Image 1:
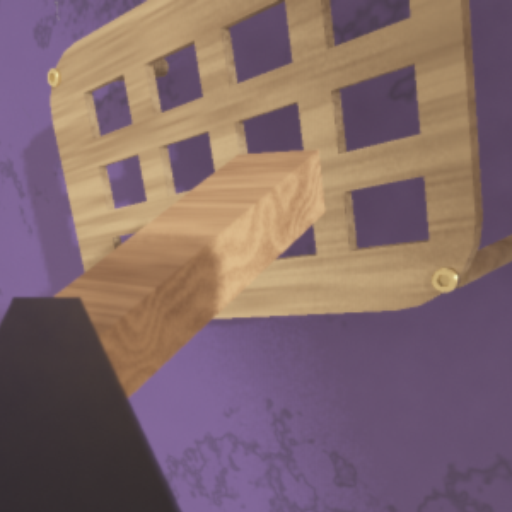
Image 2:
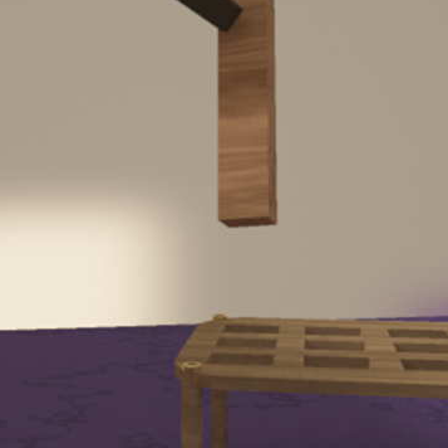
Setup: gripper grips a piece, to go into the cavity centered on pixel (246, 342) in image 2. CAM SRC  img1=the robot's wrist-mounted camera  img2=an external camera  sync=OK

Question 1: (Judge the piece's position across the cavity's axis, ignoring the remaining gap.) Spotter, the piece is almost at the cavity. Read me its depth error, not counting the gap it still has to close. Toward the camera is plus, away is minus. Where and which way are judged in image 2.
-8 mm
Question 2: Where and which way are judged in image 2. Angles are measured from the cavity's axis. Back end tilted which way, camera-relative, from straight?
Away from the camera.
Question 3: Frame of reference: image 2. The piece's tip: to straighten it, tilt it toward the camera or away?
Away, by 17°.
